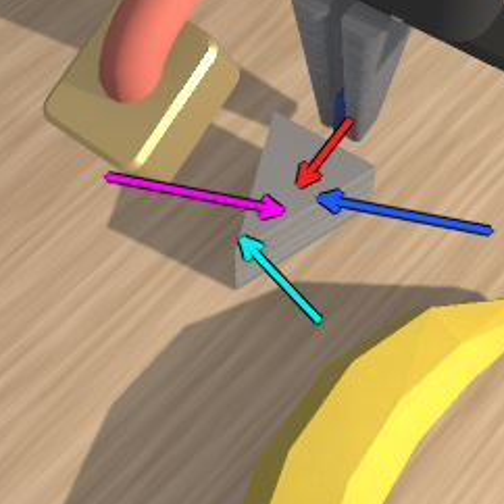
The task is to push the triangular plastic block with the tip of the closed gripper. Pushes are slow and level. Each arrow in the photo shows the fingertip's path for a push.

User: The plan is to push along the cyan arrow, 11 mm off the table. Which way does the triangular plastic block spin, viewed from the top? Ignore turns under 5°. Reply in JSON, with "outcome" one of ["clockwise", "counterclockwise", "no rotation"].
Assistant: {"outcome": "clockwise"}
